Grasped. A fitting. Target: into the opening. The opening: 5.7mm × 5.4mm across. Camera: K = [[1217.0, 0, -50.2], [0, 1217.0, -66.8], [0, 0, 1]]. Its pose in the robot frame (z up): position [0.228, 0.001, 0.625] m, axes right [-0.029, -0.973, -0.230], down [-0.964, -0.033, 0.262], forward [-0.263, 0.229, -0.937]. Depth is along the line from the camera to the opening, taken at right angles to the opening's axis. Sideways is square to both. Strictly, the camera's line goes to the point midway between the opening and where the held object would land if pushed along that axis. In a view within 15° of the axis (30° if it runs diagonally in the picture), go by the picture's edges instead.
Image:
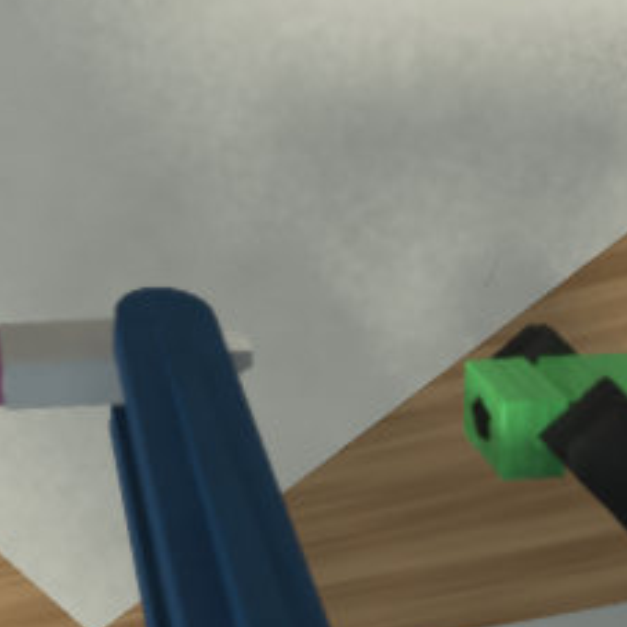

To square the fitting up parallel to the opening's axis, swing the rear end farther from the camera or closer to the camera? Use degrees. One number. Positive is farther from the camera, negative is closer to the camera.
0

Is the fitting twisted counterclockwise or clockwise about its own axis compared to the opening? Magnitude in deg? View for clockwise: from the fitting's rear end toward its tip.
Can't tell exactly from this view: probably between 25 degrees clockwise and 5 degrees counterclockwise. I'd look again from closer, or from another side.

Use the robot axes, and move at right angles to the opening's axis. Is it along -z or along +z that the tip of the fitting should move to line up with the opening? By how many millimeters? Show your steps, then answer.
Move down in the image ≈ 9.1 mm, along [-0.80, -0.16, 0.57]
Move farther from the camera ≈ 3.0 mm, along [-0.59, 0.21, -0.78]
z: 9.1 × 0.57 + 3.0 × -0.78 = 2.8 mm
Answer: +z, 2.8 mm

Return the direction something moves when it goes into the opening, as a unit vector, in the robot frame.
[0.00, -0.96, -0.26]

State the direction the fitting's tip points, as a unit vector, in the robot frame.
[0.01, -0.96, -0.26]
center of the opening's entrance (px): (481, 418)
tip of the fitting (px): (250, 352)
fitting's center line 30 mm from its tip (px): (11, 365)
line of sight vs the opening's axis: 67 degrees
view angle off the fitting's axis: 76 degrees
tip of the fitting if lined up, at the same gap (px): (254, 430)
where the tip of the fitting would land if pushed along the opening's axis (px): (476, 341)
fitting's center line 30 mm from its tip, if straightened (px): (11, 363)
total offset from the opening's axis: 9.5 mm
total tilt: 0 degrees
